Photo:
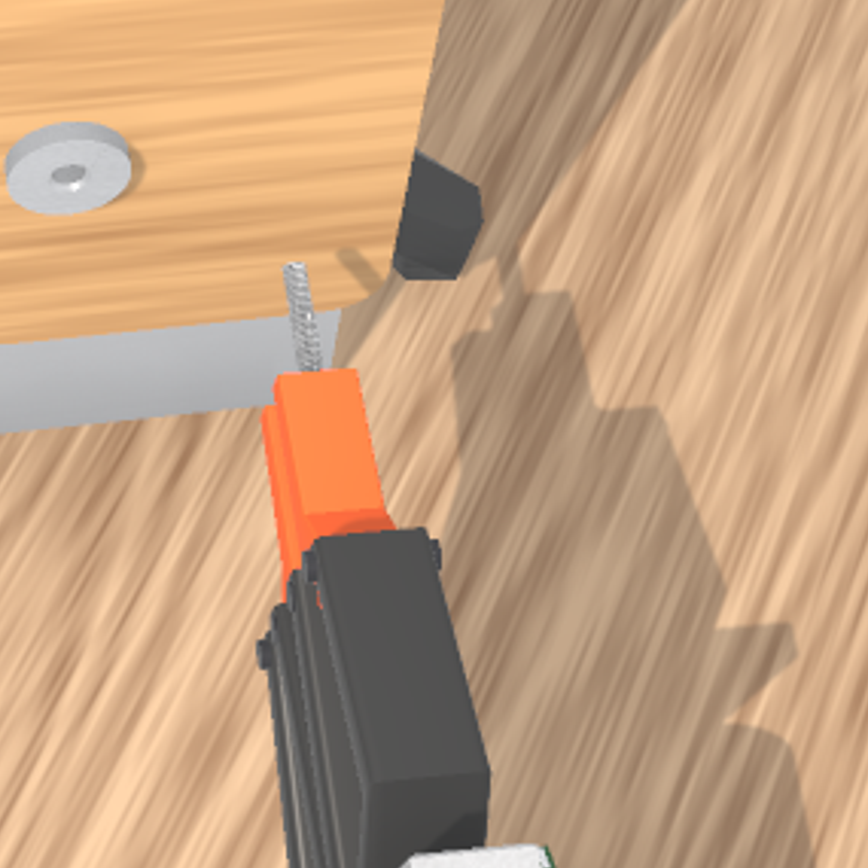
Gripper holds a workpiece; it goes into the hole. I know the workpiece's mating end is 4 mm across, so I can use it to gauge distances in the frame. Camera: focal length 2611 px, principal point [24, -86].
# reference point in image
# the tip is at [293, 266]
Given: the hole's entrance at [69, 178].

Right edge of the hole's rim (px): [86, 174]
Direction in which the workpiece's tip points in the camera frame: [-0.11, -0.86, 0.50]
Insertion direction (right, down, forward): [-0.13, -0.74, 0.66]
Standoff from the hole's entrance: 11.9 mm
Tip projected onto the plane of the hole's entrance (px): [279, 205]
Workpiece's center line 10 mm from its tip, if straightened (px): [306, 318]
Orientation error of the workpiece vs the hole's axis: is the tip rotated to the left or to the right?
Right
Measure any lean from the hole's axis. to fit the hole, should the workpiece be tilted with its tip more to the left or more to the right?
left
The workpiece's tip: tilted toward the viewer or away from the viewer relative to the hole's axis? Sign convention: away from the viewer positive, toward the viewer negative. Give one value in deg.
-11
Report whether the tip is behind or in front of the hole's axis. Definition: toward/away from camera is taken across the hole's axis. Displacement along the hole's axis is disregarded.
Behind
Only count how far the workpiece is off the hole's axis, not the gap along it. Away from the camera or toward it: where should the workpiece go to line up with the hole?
Toward it
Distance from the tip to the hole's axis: 37.3 mm
